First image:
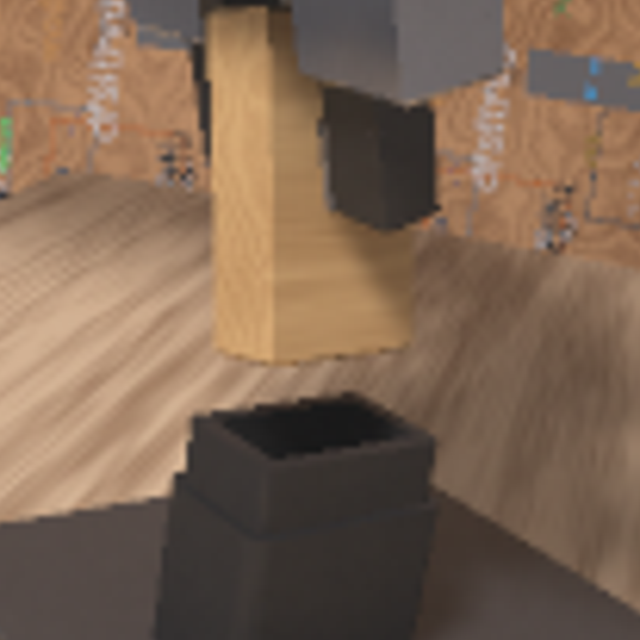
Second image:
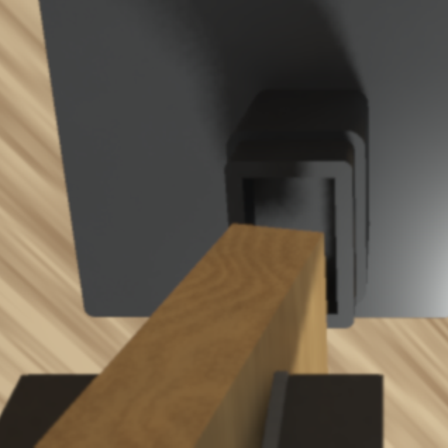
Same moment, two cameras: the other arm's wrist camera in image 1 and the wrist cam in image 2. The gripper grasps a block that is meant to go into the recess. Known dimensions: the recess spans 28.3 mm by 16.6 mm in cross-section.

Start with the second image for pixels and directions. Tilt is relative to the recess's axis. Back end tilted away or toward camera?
away
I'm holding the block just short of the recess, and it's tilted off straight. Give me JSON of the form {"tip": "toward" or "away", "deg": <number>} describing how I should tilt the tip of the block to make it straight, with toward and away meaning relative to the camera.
{"tip": "away", "deg": 4}
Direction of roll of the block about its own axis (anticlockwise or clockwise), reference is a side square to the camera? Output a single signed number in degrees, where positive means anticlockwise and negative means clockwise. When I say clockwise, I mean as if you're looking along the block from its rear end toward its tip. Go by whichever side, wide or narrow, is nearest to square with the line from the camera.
+29
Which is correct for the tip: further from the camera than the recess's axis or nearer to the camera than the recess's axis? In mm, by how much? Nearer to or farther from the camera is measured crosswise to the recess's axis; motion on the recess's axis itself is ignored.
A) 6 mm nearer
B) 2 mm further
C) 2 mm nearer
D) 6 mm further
B
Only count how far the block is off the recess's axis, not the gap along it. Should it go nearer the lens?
Yes
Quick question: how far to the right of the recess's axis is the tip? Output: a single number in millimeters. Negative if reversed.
+1
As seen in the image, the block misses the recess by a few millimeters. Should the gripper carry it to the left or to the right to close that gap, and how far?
To the left, 1 mm
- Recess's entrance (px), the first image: [315, 428]
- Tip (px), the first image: [315, 352]
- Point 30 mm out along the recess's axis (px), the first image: [340, 245]
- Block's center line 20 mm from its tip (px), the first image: [314, 223]
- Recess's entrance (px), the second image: [291, 248]
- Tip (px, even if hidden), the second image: [283, 298]
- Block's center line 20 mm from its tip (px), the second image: [235, 376]
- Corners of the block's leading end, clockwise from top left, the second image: [239, 226], [320, 234], [324, 366], [249, 356]
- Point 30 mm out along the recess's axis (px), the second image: [264, 349]
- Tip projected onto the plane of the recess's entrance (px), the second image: [293, 259]
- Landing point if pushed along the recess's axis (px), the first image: [305, 430]
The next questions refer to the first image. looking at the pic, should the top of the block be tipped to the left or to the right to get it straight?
right
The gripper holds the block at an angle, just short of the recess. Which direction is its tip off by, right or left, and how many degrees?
Right, 8 degrees
